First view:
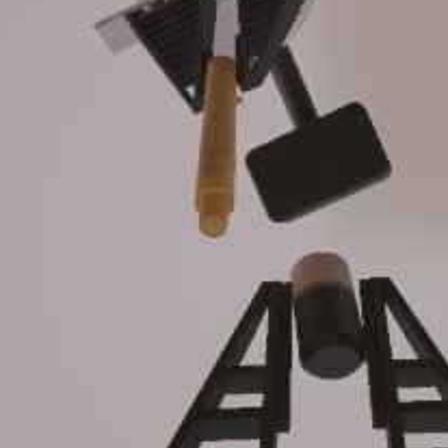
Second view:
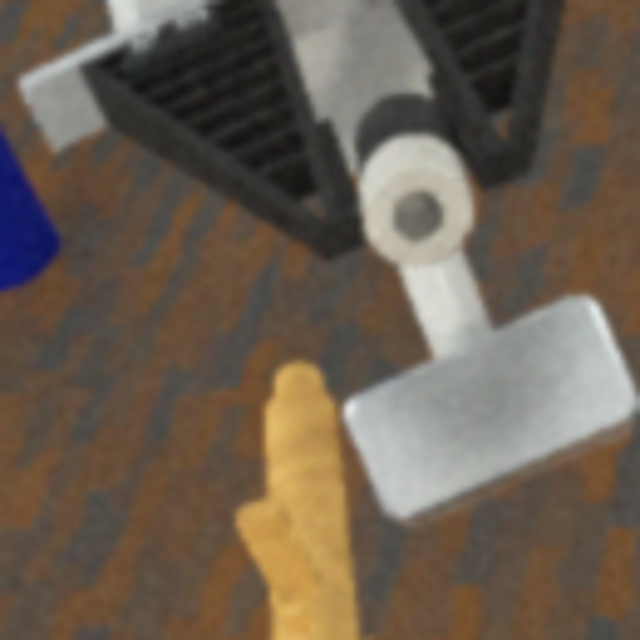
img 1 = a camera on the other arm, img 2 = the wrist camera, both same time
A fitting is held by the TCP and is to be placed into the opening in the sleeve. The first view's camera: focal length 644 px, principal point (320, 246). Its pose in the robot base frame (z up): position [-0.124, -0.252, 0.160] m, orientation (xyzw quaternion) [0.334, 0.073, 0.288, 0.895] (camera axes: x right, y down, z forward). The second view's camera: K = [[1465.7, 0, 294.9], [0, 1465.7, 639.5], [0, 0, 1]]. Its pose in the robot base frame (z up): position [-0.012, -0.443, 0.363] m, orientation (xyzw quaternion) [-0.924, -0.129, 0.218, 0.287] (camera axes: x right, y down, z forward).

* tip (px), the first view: (213, 227)
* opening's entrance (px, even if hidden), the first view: (320, 273)
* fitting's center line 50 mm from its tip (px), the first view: (220, 106)
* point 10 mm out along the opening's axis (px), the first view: (315, 243)
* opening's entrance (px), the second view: (418, 218)
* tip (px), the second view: (298, 381)
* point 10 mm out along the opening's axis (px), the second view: (426, 257)
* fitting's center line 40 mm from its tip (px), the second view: (312, 585)
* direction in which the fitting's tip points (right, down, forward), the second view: [-0.03, -0.64, 0.77]
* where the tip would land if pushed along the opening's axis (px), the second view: (298, 374)
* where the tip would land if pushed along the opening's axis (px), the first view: (212, 232)
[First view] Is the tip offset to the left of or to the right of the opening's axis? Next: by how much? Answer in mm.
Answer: left, 20.4 mm
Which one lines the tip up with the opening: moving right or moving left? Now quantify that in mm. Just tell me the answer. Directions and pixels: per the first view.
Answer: right, 20.4 mm
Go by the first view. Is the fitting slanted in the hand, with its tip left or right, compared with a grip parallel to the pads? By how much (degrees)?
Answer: left, 1.3°
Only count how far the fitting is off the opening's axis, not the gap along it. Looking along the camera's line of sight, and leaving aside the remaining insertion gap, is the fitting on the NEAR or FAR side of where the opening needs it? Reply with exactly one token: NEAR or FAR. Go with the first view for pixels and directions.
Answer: NEAR
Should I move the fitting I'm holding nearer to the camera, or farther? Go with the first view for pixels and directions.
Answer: I should move it farther.
